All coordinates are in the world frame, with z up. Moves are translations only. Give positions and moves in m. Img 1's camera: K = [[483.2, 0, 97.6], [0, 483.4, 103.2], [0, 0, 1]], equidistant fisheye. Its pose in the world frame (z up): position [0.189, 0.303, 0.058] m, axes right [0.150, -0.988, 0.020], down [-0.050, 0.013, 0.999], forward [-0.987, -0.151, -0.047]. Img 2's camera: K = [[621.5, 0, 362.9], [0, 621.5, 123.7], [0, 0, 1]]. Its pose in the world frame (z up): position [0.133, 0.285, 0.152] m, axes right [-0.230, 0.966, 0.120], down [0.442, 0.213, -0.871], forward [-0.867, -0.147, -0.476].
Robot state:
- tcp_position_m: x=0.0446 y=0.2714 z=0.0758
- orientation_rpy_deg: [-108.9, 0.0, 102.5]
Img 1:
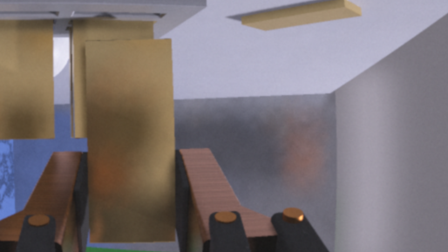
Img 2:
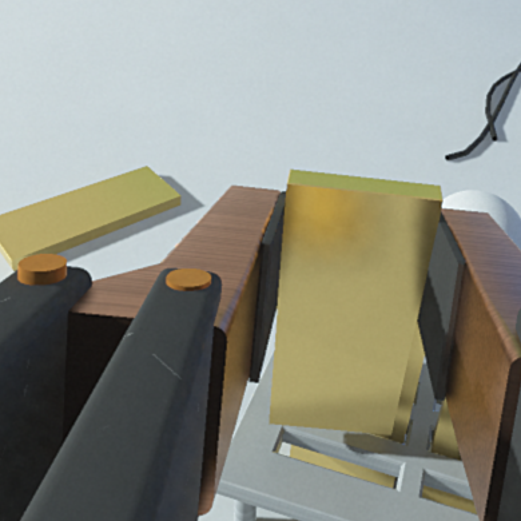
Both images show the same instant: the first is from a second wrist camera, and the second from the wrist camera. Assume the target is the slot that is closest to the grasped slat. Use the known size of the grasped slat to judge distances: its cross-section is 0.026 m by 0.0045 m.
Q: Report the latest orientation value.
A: [-108.9, 0.0, 102.5]
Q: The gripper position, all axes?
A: x=0.0446 y=0.2714 z=0.0758
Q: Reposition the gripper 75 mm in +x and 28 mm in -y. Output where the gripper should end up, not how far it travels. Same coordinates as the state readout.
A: x=0.1196 y=0.2434 z=0.0758
